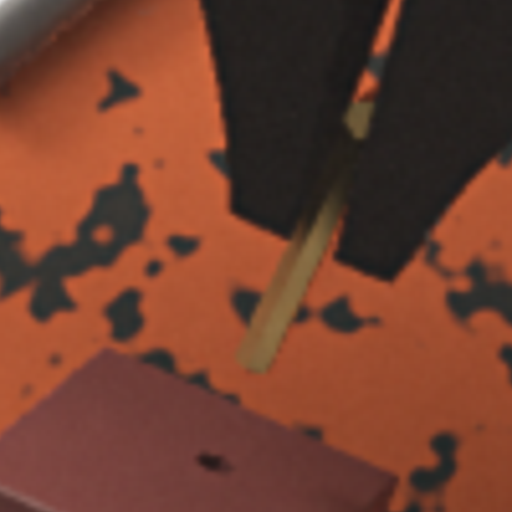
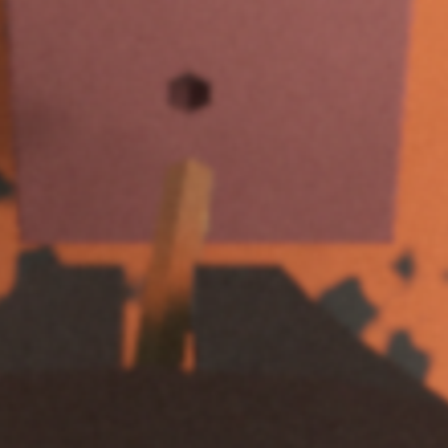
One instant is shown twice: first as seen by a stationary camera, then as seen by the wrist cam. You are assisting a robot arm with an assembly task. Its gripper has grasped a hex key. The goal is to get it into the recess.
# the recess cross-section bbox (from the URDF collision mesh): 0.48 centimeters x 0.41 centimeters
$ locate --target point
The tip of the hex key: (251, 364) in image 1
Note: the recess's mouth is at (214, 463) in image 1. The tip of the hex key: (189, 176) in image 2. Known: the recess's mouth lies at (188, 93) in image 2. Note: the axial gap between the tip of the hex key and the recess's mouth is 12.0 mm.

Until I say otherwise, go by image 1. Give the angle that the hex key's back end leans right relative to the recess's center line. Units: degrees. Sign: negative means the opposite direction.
6
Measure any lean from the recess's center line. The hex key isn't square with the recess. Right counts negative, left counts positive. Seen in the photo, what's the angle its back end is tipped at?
-6°
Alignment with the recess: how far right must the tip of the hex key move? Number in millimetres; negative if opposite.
0
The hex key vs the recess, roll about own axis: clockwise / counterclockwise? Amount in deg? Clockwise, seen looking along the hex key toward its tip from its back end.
0 degrees
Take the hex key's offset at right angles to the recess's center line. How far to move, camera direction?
1 mm toward the camera.
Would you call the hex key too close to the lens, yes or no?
No
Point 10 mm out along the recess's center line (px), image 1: (242, 383)
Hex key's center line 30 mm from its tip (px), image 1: (363, 130)
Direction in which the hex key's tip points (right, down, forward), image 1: [-0.38, 0.84, 0.38]
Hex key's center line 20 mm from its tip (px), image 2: (164, 327)
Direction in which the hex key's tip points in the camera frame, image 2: [0.10, -0.53, 0.84]
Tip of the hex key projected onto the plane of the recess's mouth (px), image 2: (187, 101)
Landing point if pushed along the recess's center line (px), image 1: (217, 461)
